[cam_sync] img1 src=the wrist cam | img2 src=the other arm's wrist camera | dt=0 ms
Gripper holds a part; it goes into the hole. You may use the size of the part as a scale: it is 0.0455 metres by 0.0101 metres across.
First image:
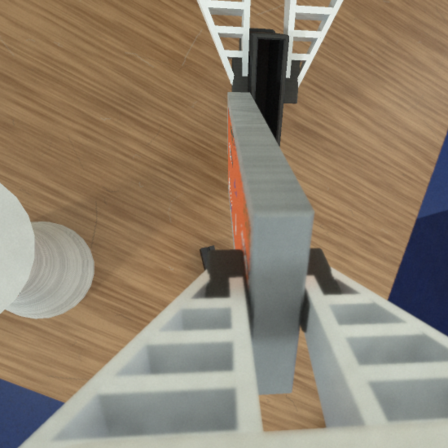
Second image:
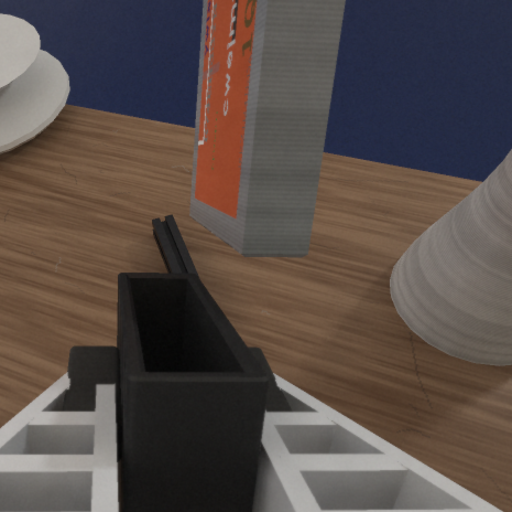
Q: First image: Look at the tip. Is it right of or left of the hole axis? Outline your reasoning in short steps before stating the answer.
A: Tip at [238, 142], hole at [267, 95]
Gap along the axis ≈ 9.0 mm
Pushed straight in, it lands at [237, 137]
Its miss has a component of 30.5 px left
Scale that way ≈ 2.02 px/mm
Offset = 30.5 / 2.02 = 15.1 mm
So: Left
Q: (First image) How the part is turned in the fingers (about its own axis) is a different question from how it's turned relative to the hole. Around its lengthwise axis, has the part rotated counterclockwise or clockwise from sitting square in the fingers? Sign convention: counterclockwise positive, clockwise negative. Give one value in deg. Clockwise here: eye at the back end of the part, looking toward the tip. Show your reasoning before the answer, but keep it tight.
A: Across its tip, its midline runs from [229, 142] to [247, 142]
Square in the fingers, that would run from [229, 142] to [247, 142]
So it's rolled about 0°
So: 0
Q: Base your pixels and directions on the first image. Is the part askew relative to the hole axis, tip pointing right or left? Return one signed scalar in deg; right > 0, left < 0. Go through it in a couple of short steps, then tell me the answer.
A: Tip at [238, 142]
50 mm back along its center line: [246, 178]
If it were straight, that would be at [246, 178]
The difference has a component of 0.0 px right
At about 2.68 px/mm, that's 0.0 / 2.68 = 0.0 mm
Its back end leans asin(0.0 / 50) = 0° that way
So: 0
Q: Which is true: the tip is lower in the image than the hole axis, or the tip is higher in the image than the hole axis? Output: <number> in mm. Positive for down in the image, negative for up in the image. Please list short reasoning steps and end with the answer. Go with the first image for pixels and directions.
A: Tip at [238, 142], hole at [267, 95]
Gap along the axis ≈ 9.0 mm
Pushed straight in, it lands at [237, 137]
Its miss has a component of 41.2 px down in the image
Scale that way ≈ 2.1 px/mm
Offset = 41.2 / 2.1 = 19.6 mm
So: 19.6
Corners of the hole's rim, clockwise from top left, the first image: [258, 39], [284, 40], [275, 144], [253, 144]
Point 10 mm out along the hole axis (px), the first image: [270, 99]
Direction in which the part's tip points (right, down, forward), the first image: [-0.09, -0.51, 0.85]
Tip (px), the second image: [235, 234]
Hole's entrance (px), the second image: [172, 309]
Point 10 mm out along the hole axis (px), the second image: [176, 246]
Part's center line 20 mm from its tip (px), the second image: [246, 120]
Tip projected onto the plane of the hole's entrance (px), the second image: [231, 279]
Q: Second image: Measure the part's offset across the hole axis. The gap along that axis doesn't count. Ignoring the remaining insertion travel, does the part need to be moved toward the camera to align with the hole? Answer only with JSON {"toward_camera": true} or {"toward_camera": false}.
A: {"toward_camera": true}
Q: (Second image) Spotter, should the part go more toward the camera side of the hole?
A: Yes
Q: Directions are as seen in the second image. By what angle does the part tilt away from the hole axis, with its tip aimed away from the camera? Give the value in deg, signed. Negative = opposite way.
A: 0
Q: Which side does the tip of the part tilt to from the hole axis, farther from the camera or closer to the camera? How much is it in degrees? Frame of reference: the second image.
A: 0 degrees
